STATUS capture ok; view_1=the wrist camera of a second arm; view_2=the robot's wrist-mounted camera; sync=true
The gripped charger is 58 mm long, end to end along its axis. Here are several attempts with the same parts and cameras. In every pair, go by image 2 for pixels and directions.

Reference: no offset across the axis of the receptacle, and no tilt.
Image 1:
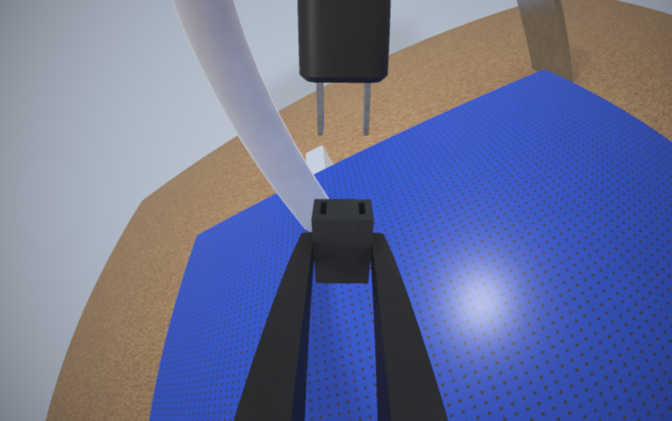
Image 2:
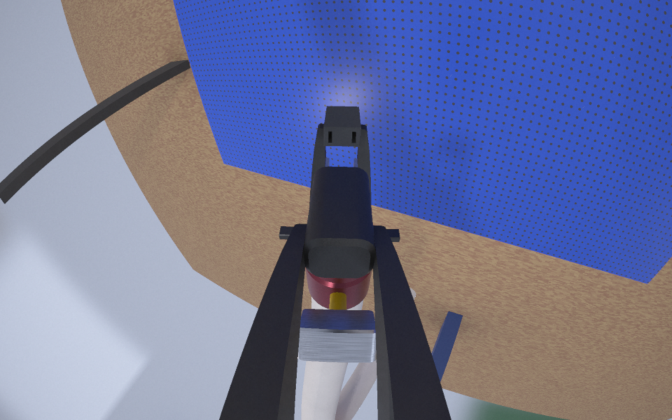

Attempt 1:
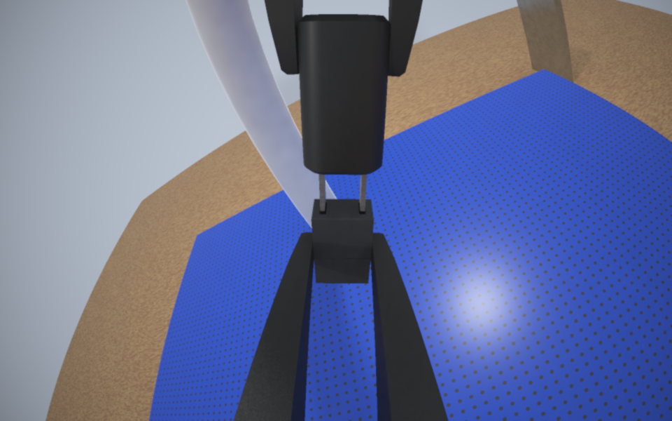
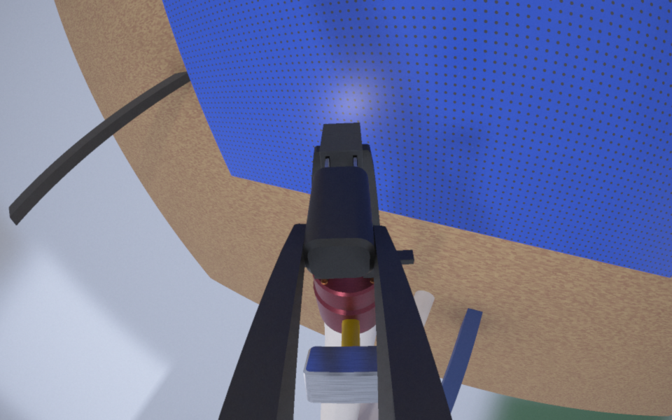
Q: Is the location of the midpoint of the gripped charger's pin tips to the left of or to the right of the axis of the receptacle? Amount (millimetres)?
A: 0.0 mm
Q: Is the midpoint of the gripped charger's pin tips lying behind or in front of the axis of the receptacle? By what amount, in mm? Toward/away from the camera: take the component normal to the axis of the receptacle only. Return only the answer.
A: 0.2 mm behind
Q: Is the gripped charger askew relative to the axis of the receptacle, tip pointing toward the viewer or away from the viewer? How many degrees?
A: 0°
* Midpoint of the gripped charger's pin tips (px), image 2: (341, 163)
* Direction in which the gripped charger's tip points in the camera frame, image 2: [0.01, -0.64, 0.77]

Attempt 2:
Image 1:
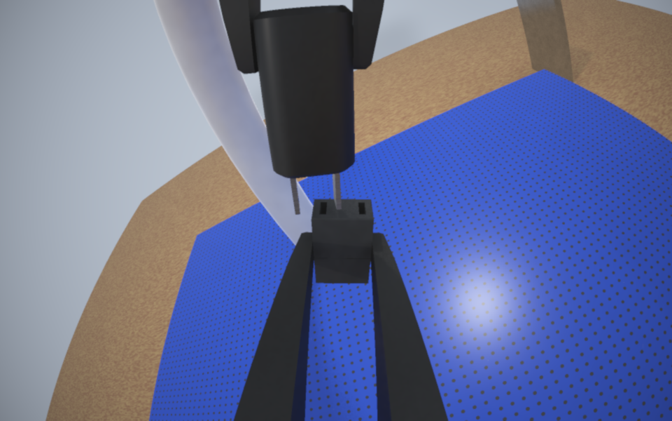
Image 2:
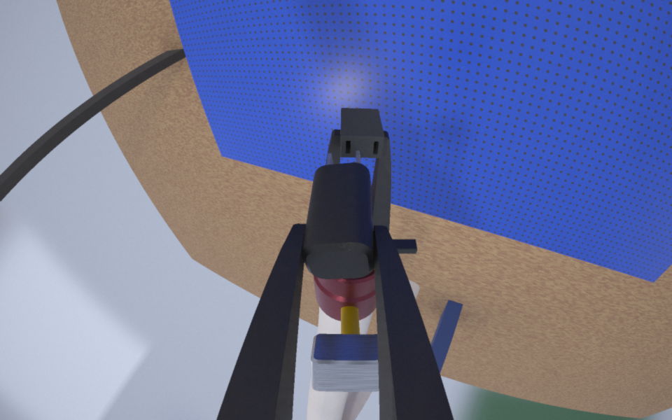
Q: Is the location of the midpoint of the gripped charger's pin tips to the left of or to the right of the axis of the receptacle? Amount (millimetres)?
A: 8.1 mm left
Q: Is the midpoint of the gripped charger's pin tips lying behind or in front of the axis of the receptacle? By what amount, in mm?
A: 2.8 mm behind
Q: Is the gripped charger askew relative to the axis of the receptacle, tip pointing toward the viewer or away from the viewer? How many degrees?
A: 2° toward
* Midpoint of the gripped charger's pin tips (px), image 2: (344, 157)
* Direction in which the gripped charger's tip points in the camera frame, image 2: [0.04, -0.70, 0.71]

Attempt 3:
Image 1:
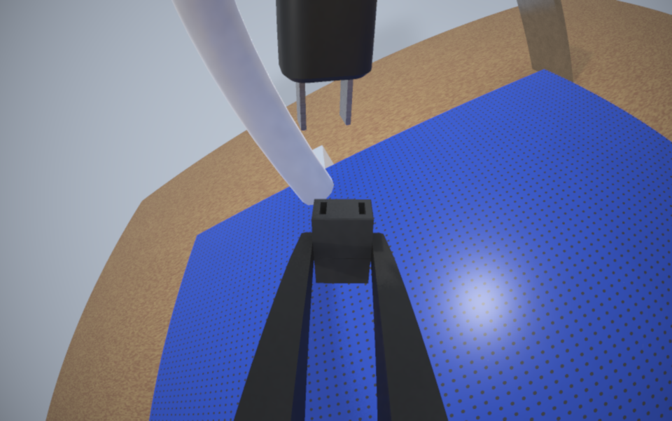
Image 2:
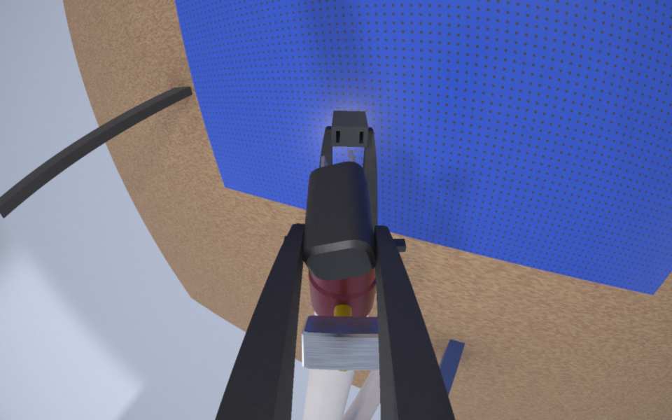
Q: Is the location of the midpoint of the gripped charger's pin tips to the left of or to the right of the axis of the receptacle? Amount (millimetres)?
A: 5.6 mm left
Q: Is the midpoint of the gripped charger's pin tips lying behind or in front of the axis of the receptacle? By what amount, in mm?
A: 1.2 mm in front
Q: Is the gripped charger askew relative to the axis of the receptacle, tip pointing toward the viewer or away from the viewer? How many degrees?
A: 10° toward
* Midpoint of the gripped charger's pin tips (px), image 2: (338, 157)
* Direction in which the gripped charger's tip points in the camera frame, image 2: [-0.02, -0.69, 0.72]

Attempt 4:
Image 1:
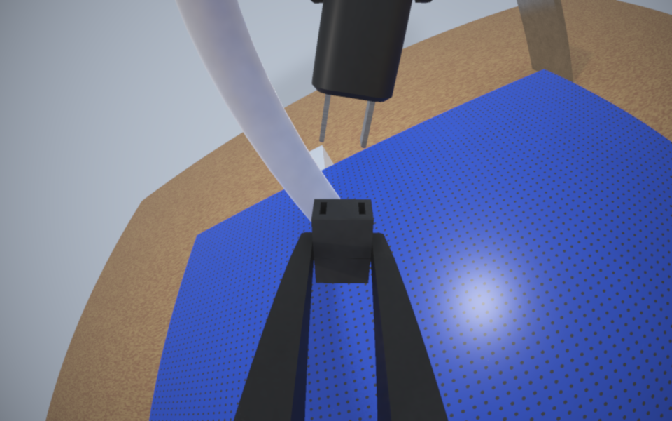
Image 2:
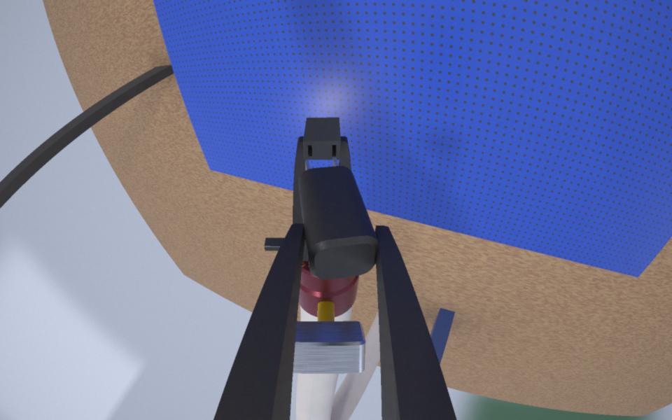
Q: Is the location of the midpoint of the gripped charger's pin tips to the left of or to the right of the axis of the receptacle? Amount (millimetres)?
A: 0.4 mm left
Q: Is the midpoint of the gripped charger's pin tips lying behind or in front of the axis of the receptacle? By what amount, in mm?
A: 5.3 mm in front
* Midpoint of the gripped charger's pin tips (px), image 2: (320, 164)
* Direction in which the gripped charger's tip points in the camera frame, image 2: [-0.19, -0.63, 0.75]

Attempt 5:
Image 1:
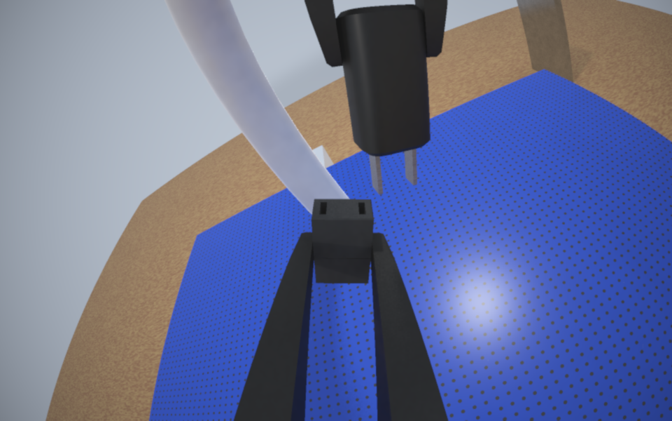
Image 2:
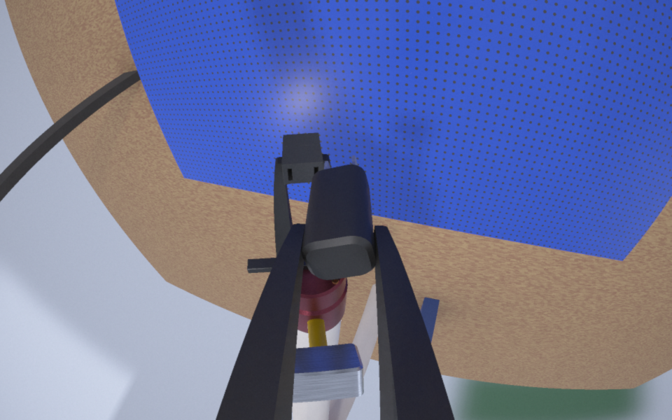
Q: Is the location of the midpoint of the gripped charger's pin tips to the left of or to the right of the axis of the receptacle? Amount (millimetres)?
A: 18.6 mm right
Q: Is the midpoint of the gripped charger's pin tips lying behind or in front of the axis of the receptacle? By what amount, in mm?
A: 5.4 mm in front
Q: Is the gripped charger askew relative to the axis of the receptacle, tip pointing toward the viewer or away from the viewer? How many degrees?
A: 2° away
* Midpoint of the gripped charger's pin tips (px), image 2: (341, 163)
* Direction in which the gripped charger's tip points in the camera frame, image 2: [0.01, -0.64, 0.77]
